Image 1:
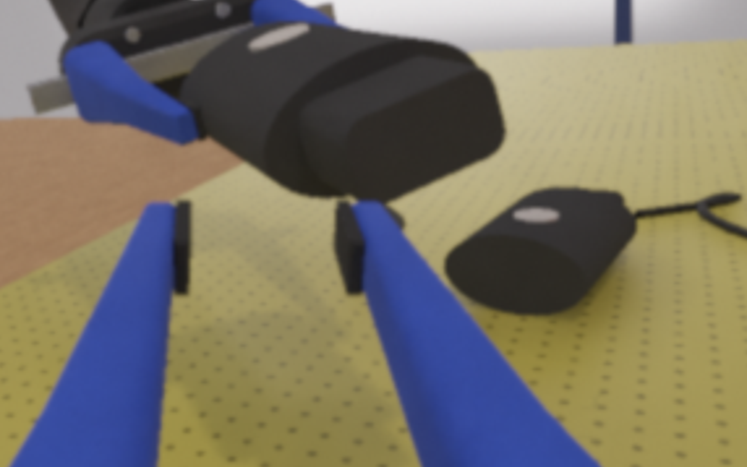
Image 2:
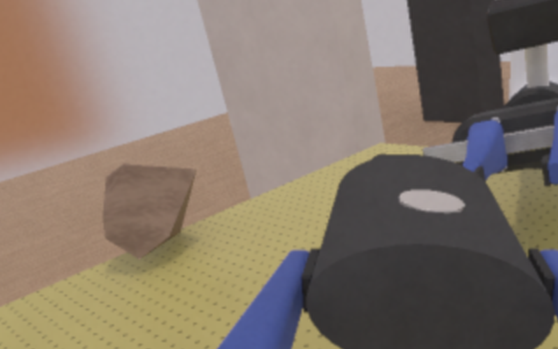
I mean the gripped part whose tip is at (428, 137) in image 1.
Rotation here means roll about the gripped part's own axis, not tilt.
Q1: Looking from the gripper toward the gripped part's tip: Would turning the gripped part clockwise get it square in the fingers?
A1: no
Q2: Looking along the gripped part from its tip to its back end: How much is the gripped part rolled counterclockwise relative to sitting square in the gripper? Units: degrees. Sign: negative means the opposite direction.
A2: 6
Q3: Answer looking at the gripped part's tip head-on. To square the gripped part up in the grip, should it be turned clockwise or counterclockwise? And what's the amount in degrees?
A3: clockwise, 6 degrees
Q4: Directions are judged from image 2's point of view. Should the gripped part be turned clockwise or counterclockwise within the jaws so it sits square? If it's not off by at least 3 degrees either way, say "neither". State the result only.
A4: counterclockwise
